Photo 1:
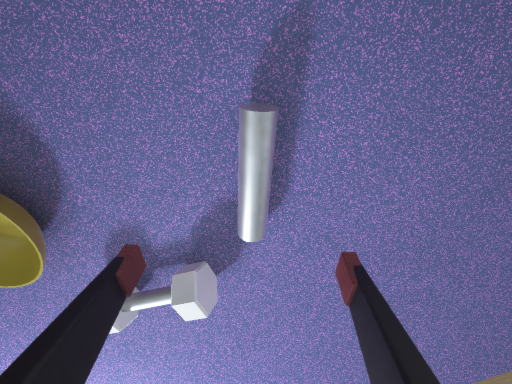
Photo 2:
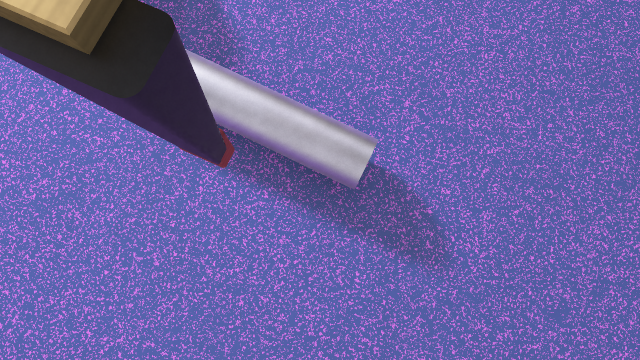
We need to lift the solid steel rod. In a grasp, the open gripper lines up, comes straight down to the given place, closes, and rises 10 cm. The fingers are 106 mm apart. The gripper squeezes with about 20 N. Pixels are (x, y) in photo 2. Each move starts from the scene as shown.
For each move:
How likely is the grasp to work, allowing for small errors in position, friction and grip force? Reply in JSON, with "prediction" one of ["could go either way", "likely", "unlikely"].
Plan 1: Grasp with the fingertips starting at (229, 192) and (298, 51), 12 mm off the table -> {"prediction": "likely"}
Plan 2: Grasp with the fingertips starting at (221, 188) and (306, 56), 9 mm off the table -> {"prediction": "likely"}
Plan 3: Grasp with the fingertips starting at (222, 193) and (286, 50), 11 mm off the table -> {"prediction": "likely"}
